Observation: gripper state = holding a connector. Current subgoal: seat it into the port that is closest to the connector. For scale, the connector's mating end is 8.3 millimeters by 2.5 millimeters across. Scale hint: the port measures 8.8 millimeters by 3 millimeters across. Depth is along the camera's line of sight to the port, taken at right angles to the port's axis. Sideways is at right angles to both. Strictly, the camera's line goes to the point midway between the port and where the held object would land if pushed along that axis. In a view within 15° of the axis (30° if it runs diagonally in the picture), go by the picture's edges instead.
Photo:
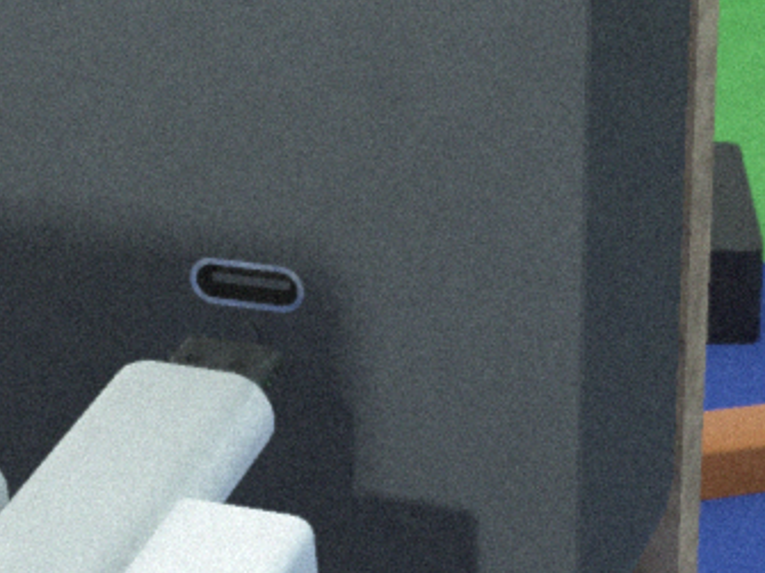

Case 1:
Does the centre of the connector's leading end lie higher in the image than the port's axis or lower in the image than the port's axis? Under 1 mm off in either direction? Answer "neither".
Lower
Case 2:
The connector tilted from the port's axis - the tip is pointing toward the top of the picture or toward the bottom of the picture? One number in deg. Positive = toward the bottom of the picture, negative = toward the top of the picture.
-5
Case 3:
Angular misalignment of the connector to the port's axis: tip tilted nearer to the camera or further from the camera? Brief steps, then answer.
If it were straight, the connector would be seen about 33° from end-on
It's seen about 41° from end-on
Its rear end leans 41 - 33 = 8° further from the camera, so its tip points nearer to the camera
Final answer: Nearer
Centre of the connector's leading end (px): (235, 352)
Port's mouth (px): (247, 284)
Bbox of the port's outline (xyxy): [196, 263, 297, 306]
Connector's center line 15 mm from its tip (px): (150, 460)
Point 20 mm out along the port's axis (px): (141, 384)
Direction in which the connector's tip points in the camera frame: [0.29, -0.47, 0.83]
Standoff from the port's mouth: 7.8 mm
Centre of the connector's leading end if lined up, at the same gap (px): (208, 321)
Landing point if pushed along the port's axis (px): (273, 314)
